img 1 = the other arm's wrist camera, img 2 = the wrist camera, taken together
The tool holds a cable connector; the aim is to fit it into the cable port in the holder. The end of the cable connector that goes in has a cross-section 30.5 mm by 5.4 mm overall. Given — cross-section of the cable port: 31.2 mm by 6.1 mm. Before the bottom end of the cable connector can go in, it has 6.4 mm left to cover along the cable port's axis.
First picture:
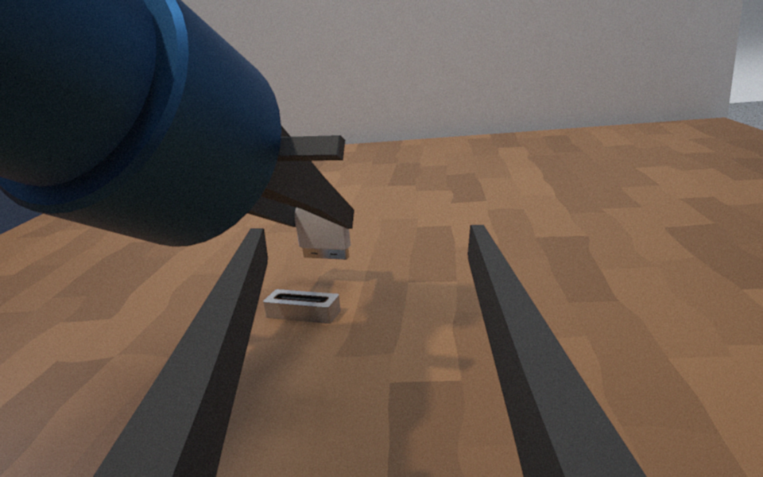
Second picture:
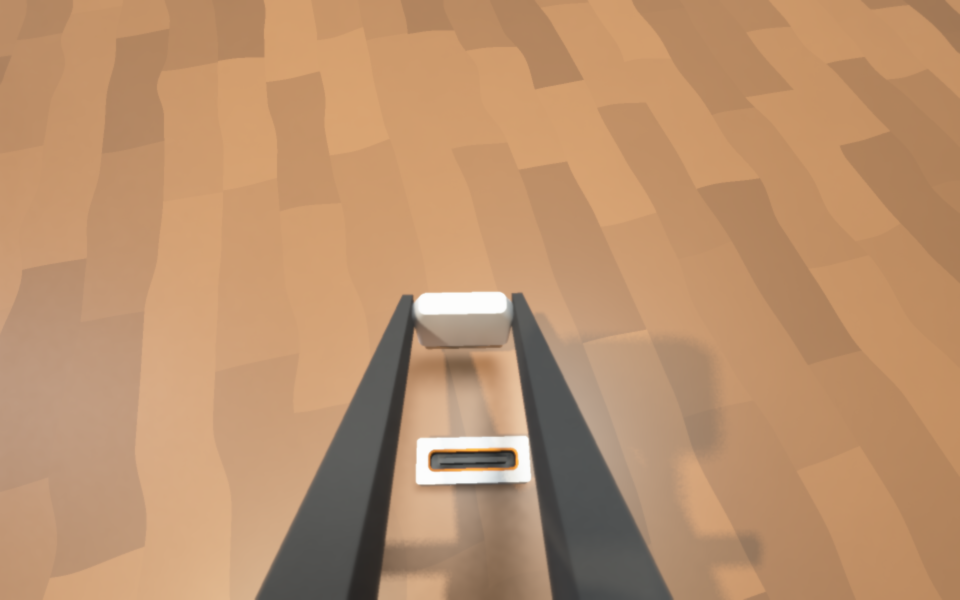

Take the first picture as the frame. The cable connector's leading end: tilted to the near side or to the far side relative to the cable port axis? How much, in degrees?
0°
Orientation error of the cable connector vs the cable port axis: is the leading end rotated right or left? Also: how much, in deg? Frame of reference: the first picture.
0°
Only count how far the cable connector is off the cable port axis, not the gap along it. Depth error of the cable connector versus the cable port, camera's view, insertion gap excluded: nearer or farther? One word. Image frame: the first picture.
farther
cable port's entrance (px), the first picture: (301, 297)
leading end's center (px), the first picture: (326, 257)
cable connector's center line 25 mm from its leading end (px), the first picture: (321, 219)
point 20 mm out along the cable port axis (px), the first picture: (295, 265)
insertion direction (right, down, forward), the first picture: [0.09, 0.93, 0.35]
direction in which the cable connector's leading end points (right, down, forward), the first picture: [0.09, 0.93, 0.35]
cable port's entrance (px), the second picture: (473, 459)
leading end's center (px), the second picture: (463, 342)
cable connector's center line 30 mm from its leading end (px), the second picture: (462, 309)
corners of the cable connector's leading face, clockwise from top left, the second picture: (425, 336), (502, 335), (503, 348), (424, 349)
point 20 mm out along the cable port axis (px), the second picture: (473, 451)
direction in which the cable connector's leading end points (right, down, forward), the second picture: [-0.01, 0.44, 0.90]
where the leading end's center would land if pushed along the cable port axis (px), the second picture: (464, 348)
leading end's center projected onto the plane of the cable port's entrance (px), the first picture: (327, 266)
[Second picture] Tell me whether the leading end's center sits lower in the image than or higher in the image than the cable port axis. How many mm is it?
higher, 43.1 mm
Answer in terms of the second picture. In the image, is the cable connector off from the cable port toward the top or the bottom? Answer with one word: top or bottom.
top
